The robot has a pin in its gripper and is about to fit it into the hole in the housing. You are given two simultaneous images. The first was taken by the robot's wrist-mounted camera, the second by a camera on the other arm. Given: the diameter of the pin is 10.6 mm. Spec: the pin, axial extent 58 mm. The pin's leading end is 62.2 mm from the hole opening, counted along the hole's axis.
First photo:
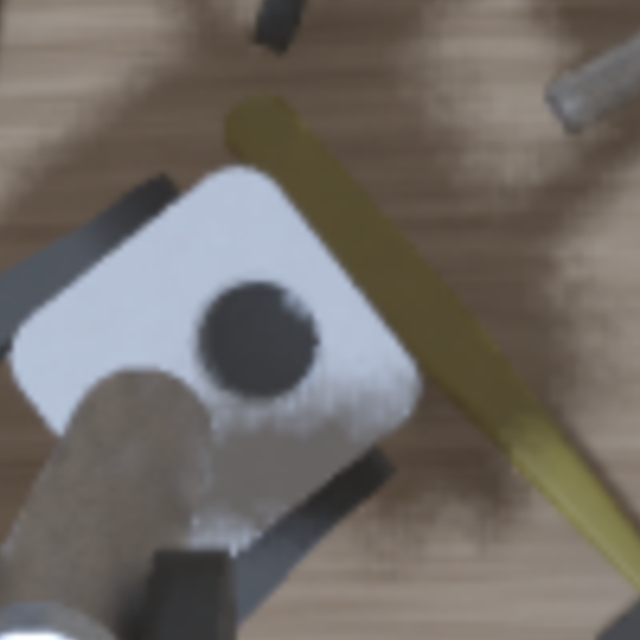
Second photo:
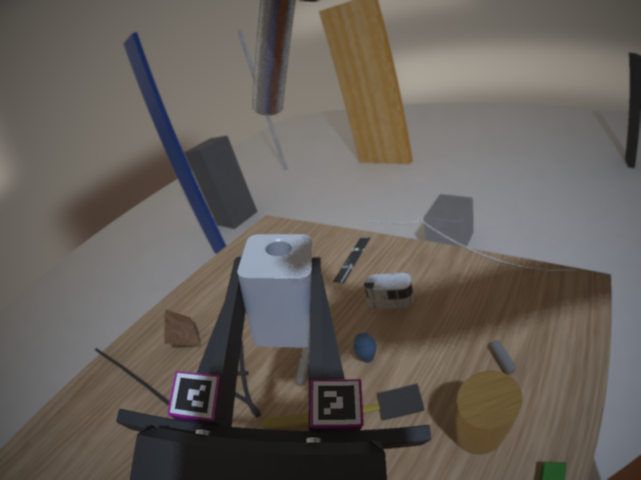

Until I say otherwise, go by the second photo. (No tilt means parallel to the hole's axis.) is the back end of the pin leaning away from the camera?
no

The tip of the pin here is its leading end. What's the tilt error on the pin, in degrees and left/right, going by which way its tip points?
7° left

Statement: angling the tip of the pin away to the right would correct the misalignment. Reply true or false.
true

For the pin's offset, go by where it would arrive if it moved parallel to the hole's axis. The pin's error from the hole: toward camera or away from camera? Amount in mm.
Toward camera, 9.1 mm.

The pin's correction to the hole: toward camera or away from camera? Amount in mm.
Away from camera, 9.1 mm.

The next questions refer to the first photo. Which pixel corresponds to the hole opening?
(258, 340)

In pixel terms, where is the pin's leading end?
(143, 433)

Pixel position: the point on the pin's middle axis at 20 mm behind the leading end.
(113, 506)

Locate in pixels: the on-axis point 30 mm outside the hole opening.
(247, 343)

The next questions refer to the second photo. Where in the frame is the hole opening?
(278, 247)

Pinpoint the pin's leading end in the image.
(267, 111)

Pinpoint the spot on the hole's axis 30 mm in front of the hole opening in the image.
(273, 185)

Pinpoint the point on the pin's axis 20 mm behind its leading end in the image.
(272, 53)

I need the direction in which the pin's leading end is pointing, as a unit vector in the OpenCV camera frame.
[-0.14, 0.73, 0.67]

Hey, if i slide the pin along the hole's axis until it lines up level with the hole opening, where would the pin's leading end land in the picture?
(278, 259)

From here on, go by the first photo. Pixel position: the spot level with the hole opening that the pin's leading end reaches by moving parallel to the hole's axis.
(189, 406)
